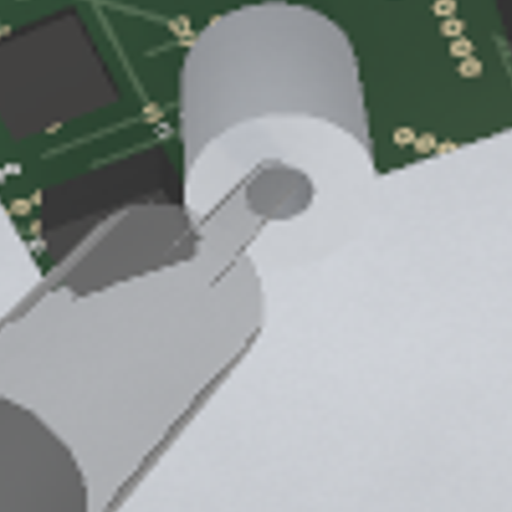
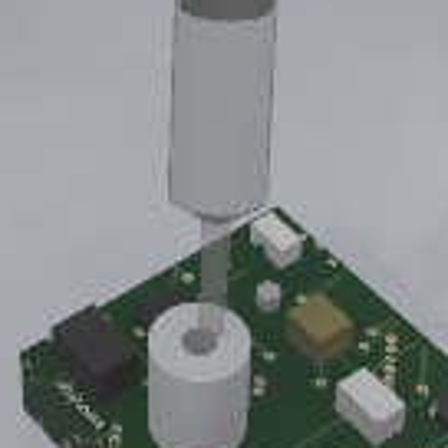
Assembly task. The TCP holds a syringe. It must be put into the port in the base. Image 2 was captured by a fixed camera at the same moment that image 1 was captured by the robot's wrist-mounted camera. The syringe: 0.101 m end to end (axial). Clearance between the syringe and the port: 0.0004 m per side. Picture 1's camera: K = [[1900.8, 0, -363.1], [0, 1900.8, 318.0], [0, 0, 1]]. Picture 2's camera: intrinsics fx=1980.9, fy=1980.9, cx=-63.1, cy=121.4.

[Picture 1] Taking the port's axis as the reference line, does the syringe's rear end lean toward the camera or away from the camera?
toward
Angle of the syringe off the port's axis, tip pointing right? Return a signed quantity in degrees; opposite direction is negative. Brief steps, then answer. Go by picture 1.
Tip at x=274, y=179
30 mm back along its center line: x=91, y=375
If it were straight, that would be at x=302, y=458
The difference has a component of 200.5 px left
At about 17.88 px/mm, that's 200.5 / 17.88 = 11.2 mm
Its rear end leans asin(11.2 / 30) = 22° that way, so its tip points right
Answer: 22
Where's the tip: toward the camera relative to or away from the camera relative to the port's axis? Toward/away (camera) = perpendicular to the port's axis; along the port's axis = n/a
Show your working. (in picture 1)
Picture 1: tip at x=274, y=179, port at x=279, y=193
Picture 2: tip at x=211, y=332, port at x=199, y=341
Let g be the gap along the axis, d the offset away from picture 1's camera, and s the offset to the right in picture 1
s ≈ -0.2 mm
In picture 1 it looks -1.0 mm out along the axis: 0.54 g + 0.84 d = -1.0
In picture 2 it looks 1.2 mm out along the axis: 0.64 g - 0.3 d - 0.71 s = 1.2
Solving: g = 0.8 mm, d = -1.7 mm
Answer: toward
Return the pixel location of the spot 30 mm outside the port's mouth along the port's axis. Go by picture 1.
x=308, y=472
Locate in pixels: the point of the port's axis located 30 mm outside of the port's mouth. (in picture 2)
x=203, y=174
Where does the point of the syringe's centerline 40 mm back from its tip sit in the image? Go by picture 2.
x=224, y=27
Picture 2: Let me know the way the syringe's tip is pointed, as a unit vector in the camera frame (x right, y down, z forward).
[0.01, 0.94, 0.34]
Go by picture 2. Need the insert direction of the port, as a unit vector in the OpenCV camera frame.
[0.08, 0.72, 0.69]
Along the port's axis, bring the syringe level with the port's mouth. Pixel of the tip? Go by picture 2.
x=211, y=336
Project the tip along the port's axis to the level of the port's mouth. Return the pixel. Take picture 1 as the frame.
x=274, y=173
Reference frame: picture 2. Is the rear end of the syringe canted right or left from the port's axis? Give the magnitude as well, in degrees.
right, 1°
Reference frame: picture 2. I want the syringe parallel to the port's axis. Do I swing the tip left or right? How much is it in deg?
right, 1°
